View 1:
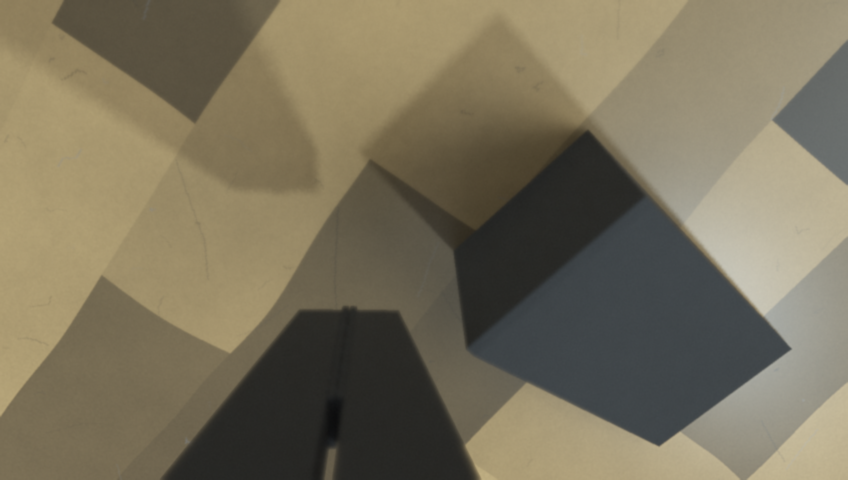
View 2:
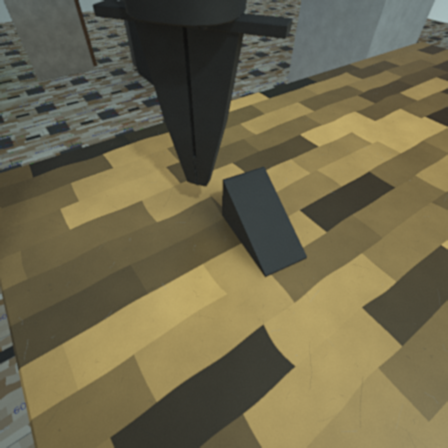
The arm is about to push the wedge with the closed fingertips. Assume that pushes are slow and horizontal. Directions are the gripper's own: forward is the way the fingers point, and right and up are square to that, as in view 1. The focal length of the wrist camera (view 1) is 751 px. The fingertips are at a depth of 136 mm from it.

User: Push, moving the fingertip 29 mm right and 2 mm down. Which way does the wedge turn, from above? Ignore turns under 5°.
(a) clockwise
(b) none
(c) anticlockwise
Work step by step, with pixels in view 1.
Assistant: The push goes from (350, 327) to (506, 338).
In view 1, it goes mostly right.
The center of mass is at (611, 298). Projected to the push's height, it's at (637, 346).
The push's line passes through the center of mass.
Pushing right, through the center of mass, slides it with almost no turn.
Answer: b
